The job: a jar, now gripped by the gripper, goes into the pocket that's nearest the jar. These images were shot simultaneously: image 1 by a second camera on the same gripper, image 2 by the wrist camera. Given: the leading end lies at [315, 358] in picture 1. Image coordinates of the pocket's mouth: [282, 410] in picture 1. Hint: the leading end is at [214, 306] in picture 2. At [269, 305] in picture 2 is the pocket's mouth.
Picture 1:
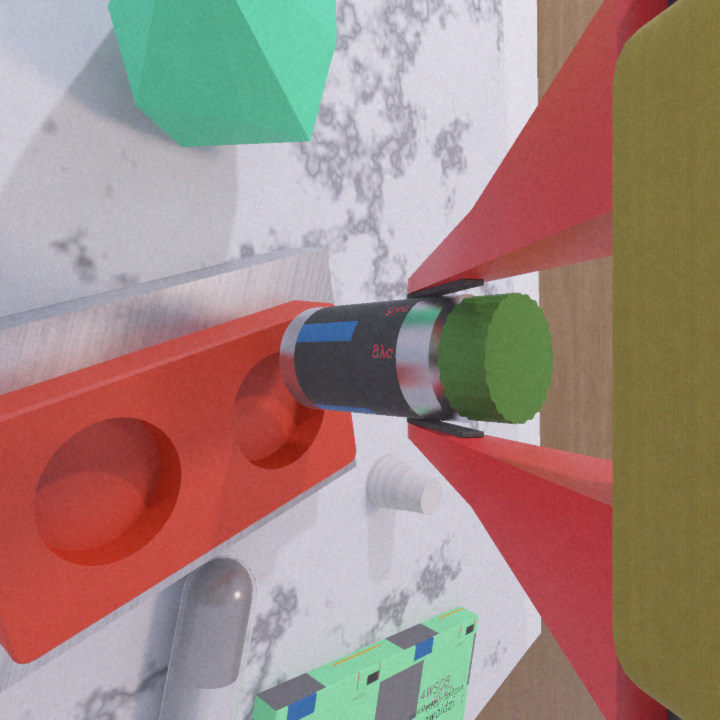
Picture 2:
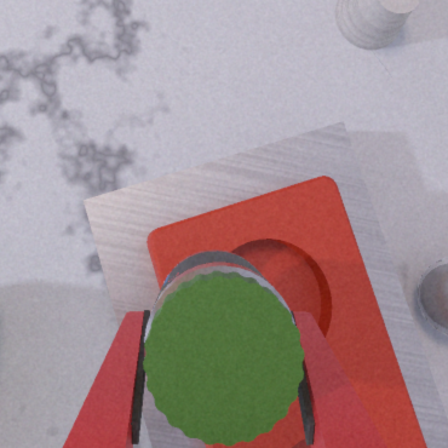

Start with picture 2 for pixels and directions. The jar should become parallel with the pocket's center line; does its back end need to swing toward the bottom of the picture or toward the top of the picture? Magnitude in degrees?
up, 3°
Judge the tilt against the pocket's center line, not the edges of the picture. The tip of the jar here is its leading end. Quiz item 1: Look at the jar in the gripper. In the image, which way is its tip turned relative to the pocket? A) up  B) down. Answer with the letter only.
A
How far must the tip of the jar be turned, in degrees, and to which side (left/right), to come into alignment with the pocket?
7 degrees, left
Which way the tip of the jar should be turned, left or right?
It should be turned to the left.
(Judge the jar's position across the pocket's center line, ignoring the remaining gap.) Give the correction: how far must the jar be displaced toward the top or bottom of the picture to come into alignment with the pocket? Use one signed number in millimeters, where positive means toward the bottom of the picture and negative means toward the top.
+1.0 mm
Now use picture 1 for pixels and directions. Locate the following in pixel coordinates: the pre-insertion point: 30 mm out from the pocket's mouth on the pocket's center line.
[348, 429]
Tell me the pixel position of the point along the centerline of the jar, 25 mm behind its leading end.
[374, 358]
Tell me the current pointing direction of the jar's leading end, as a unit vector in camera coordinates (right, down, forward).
[-0.70, 0.00, 0.72]
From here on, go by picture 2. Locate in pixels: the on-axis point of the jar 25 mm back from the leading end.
[216, 320]
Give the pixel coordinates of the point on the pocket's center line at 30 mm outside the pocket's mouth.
[294, 314]
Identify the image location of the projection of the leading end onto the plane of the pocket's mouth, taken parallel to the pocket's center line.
[207, 302]
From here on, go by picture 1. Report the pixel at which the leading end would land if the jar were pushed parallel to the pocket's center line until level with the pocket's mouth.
[288, 353]
